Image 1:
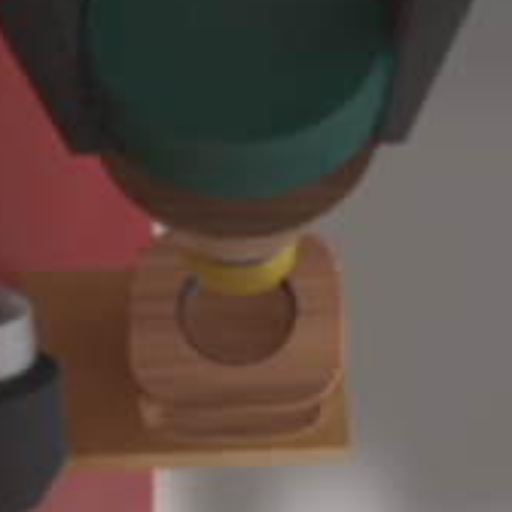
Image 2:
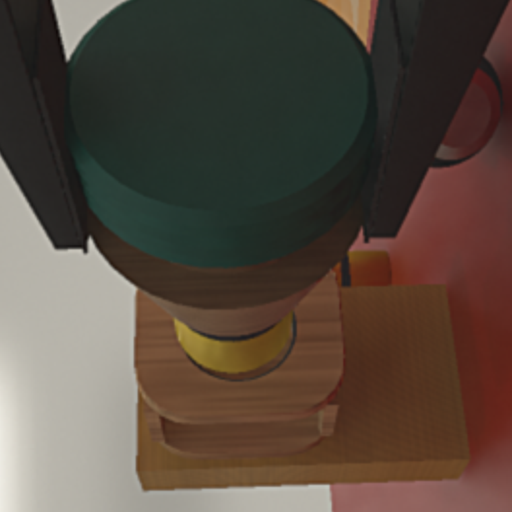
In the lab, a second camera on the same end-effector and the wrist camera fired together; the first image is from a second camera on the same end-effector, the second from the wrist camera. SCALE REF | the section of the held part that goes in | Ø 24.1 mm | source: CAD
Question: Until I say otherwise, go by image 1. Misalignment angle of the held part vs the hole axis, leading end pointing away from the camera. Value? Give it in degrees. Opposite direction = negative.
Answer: 0
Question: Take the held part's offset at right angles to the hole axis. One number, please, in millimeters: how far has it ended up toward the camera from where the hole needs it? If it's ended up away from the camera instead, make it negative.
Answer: -7 mm
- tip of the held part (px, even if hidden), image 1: (238, 245)
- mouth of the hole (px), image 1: (236, 308)
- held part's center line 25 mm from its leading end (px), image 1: (237, 183)
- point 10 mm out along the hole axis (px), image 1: (235, 289)
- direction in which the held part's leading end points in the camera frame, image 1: [-0.02, 0.43, 0.90]
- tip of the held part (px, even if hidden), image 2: (233, 322)
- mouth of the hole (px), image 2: (238, 327)
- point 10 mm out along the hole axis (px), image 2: (237, 305)
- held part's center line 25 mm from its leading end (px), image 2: (229, 256)
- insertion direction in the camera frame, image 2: [0.00, 0.43, 0.90]
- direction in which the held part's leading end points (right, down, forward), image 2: [0.00, 0.43, 0.90]
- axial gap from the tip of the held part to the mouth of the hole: 16 mm
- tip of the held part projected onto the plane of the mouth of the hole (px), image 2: (235, 356)
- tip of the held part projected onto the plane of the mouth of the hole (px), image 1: (239, 278)
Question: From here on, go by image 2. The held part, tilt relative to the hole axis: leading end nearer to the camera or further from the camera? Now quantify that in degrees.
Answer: 0°
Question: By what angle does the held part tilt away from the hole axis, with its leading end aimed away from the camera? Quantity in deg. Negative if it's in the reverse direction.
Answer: 0
